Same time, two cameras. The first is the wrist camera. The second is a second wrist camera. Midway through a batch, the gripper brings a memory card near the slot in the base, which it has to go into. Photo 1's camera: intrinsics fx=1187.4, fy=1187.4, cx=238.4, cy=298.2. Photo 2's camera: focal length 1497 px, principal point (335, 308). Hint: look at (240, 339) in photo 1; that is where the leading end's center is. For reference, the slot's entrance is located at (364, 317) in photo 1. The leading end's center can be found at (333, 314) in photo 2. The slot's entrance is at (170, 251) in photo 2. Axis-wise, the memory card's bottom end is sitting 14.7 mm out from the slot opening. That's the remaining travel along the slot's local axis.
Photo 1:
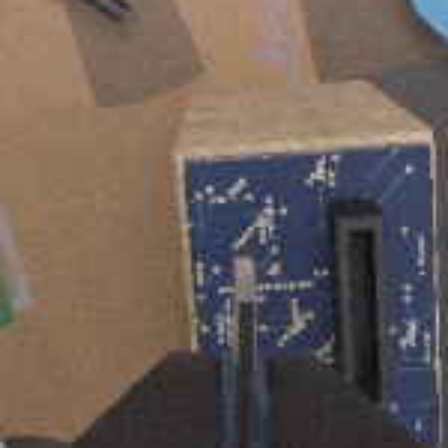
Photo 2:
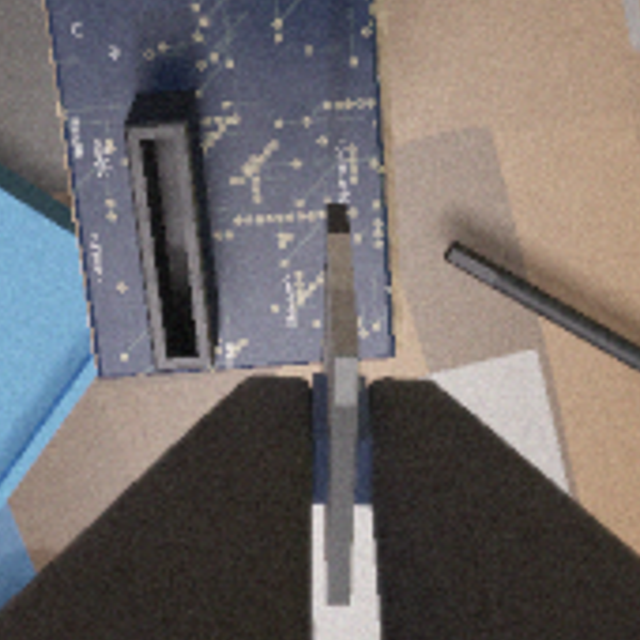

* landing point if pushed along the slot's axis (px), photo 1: (239, 308)
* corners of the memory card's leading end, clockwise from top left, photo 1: (234, 247), (251, 247), (246, 429), (230, 429)
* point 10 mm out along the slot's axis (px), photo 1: (373, 338)
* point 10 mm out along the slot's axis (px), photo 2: (162, 285)

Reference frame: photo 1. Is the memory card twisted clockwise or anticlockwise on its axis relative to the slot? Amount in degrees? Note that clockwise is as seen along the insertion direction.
clockwise, 5 degrees

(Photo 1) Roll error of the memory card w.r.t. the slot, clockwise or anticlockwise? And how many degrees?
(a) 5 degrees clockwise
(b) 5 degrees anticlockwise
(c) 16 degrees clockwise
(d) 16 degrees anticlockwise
a

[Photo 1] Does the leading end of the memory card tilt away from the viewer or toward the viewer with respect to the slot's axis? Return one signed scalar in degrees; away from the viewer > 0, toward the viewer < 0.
3
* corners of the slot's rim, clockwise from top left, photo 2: (139, 139), (174, 136), (199, 356), (166, 359)
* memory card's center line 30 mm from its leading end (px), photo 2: (341, 473)

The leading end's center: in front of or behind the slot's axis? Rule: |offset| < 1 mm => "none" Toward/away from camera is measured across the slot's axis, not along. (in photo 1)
in front
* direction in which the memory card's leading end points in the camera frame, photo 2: [-0.02, -0.43, 0.90]
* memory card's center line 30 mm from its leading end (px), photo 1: (243, 409)
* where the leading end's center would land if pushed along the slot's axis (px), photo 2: (331, 262)
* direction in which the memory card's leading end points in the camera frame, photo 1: [-0.01, -0.21, 0.98]
